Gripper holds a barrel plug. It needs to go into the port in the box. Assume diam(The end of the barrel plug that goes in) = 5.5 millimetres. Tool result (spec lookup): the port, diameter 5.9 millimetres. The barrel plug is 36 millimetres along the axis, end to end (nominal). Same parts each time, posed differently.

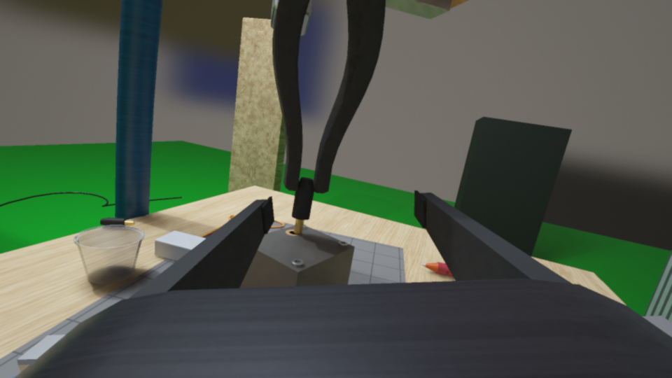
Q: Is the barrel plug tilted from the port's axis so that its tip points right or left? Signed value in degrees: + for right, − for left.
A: -1.5
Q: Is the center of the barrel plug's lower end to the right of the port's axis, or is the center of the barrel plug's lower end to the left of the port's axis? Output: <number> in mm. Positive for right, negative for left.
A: 2.7
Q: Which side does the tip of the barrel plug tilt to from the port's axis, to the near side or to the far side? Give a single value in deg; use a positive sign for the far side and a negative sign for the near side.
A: -2.2

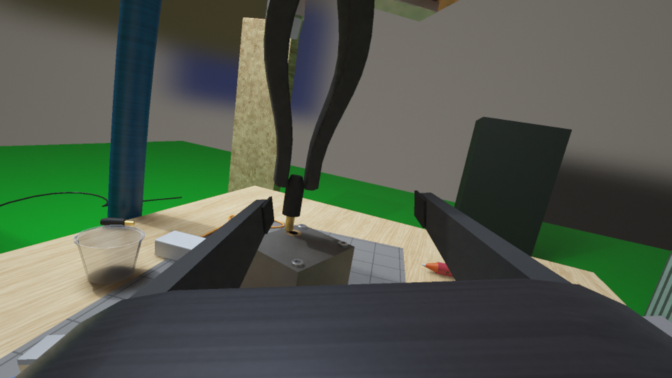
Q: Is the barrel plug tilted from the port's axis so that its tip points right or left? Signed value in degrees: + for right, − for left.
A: -0.7
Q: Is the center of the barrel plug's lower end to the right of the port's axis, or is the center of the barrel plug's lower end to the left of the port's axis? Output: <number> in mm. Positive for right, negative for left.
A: -3.3
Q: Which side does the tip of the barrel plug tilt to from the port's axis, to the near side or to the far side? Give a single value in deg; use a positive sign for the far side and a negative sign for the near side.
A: -2.0

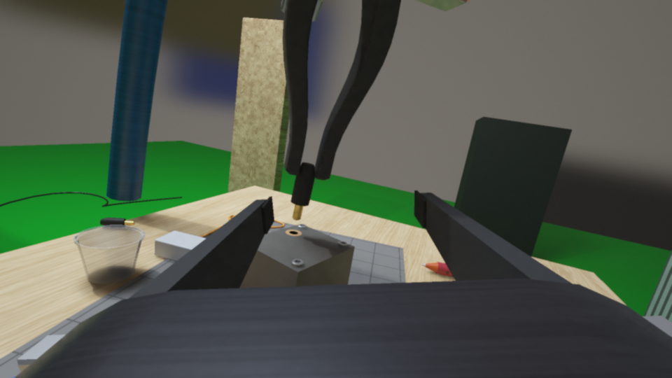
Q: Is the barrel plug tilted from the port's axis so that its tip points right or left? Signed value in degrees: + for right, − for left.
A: -4.2
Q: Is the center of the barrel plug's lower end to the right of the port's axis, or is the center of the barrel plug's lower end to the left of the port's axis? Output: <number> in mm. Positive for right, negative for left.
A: 0.5
